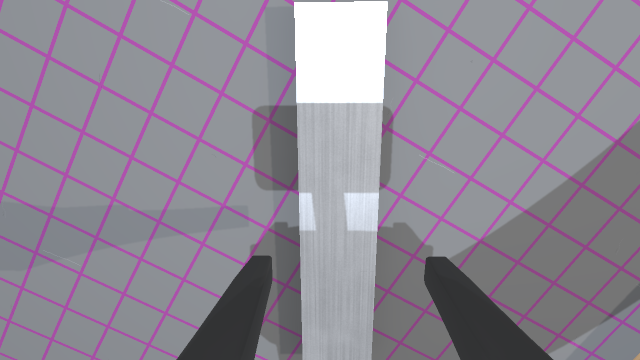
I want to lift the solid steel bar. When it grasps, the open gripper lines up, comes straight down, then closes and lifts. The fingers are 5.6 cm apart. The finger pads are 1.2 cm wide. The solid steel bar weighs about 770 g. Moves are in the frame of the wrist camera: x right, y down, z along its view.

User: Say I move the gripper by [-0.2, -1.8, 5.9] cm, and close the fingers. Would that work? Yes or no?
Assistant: Yes

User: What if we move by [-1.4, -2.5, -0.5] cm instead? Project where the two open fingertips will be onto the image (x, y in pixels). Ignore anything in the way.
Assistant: [230, 199] and [389, 200]

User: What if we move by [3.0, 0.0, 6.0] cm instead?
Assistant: [343, 240] and [448, 240]

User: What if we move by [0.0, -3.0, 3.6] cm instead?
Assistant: [282, 184] and [402, 185]

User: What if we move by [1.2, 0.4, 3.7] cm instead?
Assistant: [307, 257] and [426, 258]

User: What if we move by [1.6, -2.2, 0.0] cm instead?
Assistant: [315, 207] and [468, 208]

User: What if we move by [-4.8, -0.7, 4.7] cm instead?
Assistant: [188, 230] and [300, 230]
